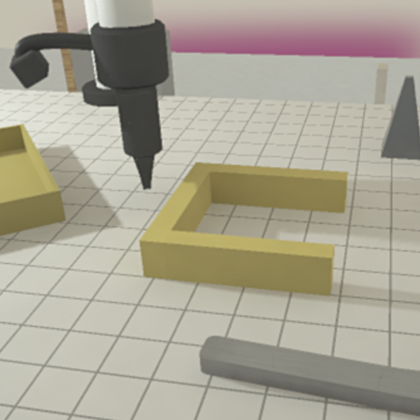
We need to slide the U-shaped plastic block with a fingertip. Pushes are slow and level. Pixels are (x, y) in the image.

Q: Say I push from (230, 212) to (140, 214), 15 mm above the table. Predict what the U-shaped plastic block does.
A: It slides, and turns counterclockwise by about 20° (seen from above).
